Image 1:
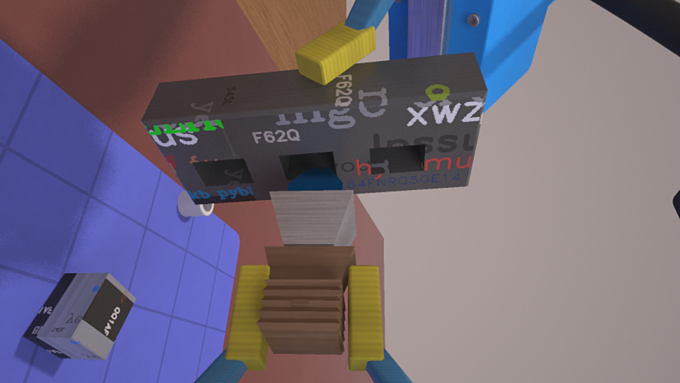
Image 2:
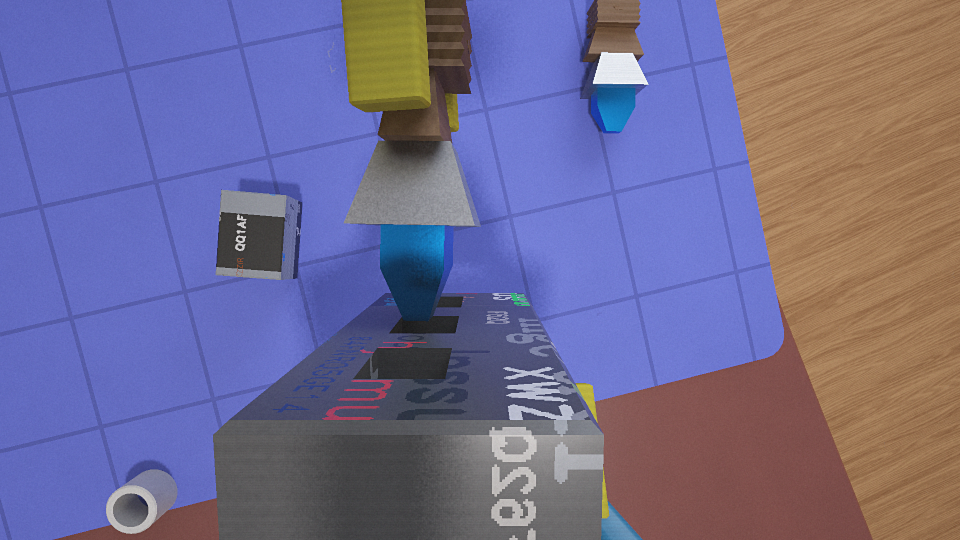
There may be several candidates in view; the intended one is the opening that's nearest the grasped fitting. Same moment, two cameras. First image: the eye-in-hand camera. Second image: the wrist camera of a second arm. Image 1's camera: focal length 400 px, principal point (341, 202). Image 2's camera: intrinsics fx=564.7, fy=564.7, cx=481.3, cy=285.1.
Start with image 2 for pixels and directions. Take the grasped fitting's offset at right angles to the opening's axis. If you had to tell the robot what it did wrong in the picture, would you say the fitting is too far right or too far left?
I'd say it's too far left.

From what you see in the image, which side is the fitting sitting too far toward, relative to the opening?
The left

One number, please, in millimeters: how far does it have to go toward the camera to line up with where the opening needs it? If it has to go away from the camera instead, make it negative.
-3.7 mm

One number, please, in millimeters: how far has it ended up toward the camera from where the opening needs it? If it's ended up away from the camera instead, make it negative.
+3.7 mm

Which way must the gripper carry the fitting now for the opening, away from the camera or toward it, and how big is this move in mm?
Away from the camera, 3.7 mm.

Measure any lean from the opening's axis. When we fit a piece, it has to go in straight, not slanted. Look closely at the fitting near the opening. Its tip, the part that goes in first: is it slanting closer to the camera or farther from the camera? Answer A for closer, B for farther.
A

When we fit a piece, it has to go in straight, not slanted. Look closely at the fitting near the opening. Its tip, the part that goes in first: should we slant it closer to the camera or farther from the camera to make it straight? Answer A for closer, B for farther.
B

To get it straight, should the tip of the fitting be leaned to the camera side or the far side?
Lean it 2° to the far side.
